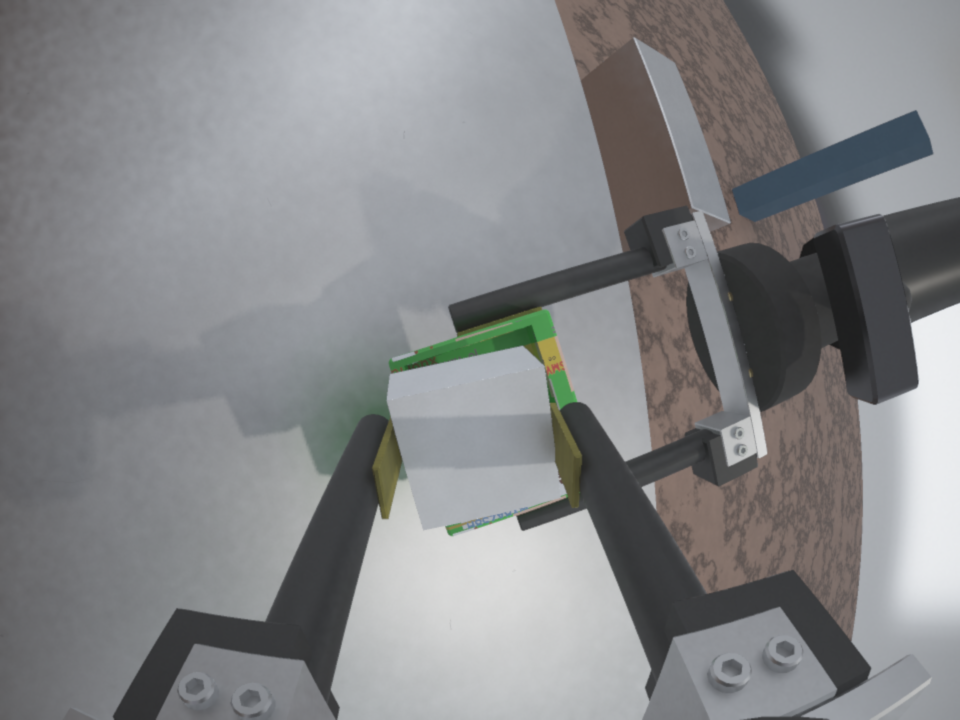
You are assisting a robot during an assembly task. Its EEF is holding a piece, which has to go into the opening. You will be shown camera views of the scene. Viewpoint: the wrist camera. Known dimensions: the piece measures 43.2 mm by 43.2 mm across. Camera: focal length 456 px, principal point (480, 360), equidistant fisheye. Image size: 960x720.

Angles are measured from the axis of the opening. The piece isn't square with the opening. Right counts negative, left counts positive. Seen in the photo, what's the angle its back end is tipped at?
-4°
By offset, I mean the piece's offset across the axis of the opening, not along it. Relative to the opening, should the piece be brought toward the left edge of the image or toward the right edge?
It should be brought toward the right edge.
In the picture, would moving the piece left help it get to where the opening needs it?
No
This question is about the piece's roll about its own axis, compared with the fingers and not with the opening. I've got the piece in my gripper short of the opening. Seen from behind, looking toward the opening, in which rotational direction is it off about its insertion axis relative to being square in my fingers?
Counter-clockwise
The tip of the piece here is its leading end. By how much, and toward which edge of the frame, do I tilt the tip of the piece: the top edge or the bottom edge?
15° toward the bottom edge
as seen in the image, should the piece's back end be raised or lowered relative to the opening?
it should be raised.
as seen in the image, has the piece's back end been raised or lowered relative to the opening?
it's been lowered.
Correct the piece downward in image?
No
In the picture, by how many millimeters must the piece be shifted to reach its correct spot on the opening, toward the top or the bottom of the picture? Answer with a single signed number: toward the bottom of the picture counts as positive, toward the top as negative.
-3.3 mm
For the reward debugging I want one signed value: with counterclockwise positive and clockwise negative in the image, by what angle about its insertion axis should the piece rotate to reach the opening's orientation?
6°
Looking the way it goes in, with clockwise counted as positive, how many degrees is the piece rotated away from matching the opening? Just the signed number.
+6
